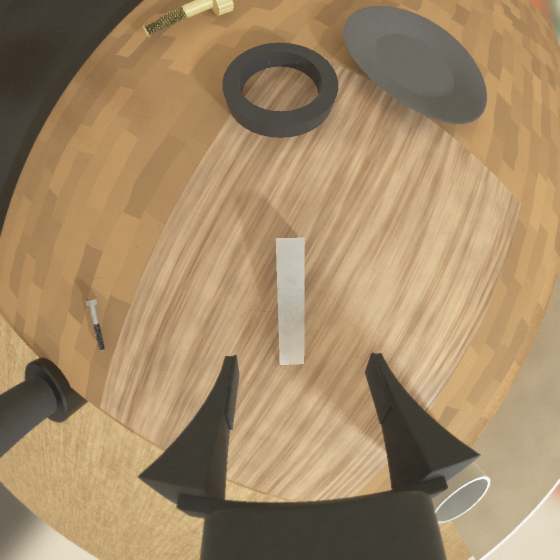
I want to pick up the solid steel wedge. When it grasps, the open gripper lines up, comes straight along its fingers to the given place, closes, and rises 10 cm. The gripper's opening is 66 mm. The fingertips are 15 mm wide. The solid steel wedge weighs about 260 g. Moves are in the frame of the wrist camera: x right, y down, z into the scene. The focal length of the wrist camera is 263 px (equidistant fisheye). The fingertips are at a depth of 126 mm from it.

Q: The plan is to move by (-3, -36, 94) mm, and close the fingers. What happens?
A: It's held firmly, and lifts cleanly.

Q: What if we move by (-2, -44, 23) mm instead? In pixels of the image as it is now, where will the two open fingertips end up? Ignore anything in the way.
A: (240, 276) and (354, 277)

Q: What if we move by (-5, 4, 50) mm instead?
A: (242, 347) and (337, 346)

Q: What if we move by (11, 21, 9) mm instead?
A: (261, 395) and (377, 390)

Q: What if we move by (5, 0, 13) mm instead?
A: (250, 357) and (367, 355)

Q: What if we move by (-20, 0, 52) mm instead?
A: (221, 340) and (315, 341)

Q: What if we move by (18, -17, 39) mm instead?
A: (275, 320) and (374, 318)

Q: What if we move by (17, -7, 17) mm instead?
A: (273, 343) and (386, 340)

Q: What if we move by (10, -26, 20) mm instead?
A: (259, 309) and (373, 308)
